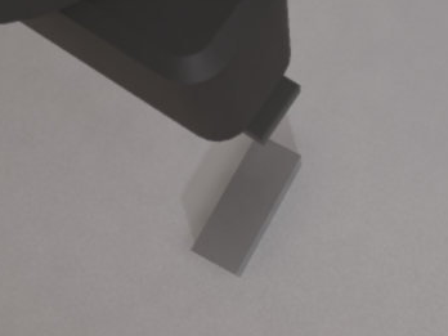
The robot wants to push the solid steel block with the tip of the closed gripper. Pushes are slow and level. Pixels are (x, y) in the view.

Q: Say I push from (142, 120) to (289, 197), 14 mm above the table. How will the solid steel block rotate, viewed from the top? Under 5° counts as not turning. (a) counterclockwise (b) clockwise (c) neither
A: b
